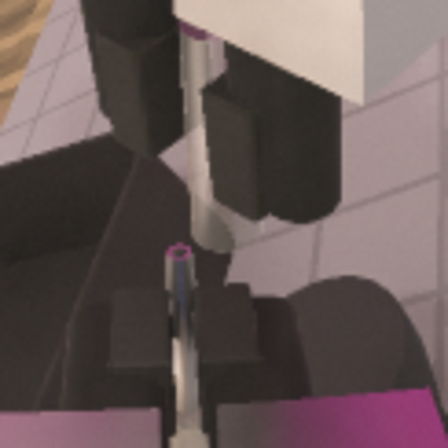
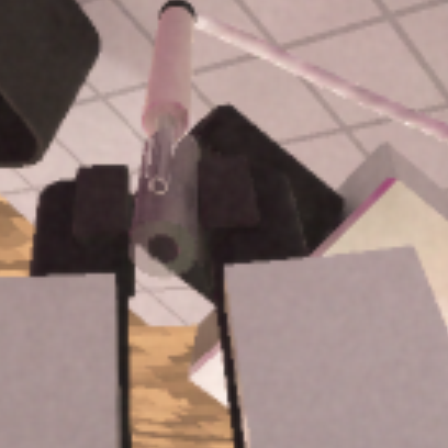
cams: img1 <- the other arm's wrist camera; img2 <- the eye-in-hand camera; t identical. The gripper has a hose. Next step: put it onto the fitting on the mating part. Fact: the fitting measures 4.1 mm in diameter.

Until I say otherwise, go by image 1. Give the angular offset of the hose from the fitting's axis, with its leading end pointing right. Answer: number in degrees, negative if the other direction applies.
1.2
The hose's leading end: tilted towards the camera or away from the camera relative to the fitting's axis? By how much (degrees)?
away, 0.8°
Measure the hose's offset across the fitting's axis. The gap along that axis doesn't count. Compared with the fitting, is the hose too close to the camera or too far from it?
Too far
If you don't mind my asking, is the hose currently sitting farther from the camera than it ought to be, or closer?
farther
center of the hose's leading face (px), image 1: (227, 232)
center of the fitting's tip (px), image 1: (179, 252)
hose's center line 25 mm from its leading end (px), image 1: (219, 66)
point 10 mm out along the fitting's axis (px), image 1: (176, 188)
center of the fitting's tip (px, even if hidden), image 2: (158, 186)
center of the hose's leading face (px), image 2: (171, 152)
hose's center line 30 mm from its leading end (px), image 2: (162, 247)
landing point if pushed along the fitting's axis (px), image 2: (171, 150)
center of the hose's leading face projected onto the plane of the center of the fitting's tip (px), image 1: (227, 237)
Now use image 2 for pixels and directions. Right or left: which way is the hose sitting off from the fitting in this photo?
right
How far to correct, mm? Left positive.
2 mm
